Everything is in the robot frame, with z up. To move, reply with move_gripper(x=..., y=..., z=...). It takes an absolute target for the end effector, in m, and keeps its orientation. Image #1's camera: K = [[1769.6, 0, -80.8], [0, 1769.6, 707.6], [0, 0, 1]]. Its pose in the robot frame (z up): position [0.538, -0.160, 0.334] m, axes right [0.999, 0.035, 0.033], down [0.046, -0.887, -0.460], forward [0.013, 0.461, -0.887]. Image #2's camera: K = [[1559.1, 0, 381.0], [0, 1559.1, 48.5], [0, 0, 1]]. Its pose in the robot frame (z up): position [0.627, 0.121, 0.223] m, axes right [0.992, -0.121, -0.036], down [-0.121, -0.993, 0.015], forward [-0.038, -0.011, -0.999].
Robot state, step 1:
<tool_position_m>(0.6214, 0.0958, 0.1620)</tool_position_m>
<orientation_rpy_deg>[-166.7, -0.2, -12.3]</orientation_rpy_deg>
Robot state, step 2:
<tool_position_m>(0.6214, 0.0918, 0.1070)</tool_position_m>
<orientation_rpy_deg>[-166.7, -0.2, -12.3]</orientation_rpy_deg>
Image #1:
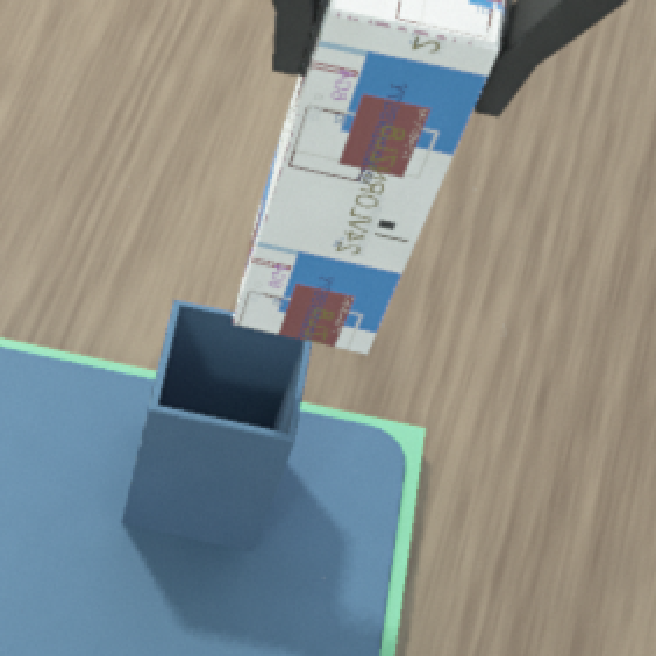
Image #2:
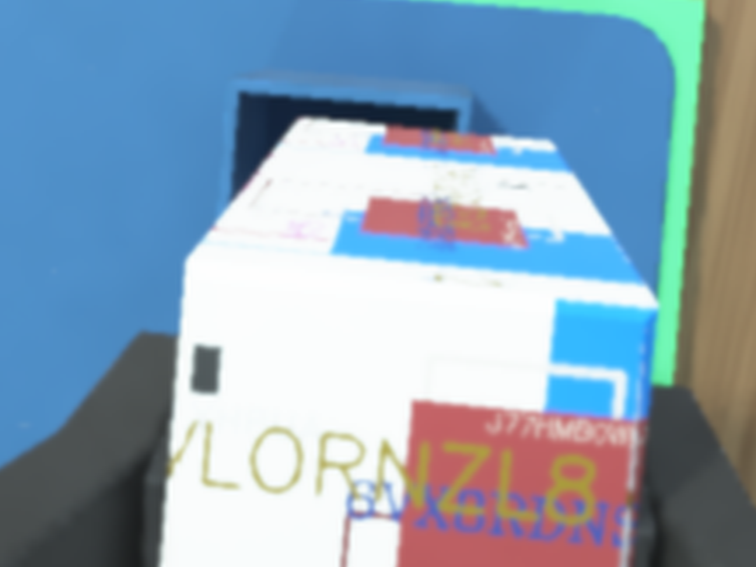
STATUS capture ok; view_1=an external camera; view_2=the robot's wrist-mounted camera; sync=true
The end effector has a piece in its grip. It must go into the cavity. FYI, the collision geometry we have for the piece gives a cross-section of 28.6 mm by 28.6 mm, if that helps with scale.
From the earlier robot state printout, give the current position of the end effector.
(0.6214, 0.0918, 0.1070)
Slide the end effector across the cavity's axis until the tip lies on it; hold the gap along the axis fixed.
move_gripper(x=0.6112, y=0.0942, z=0.1070)
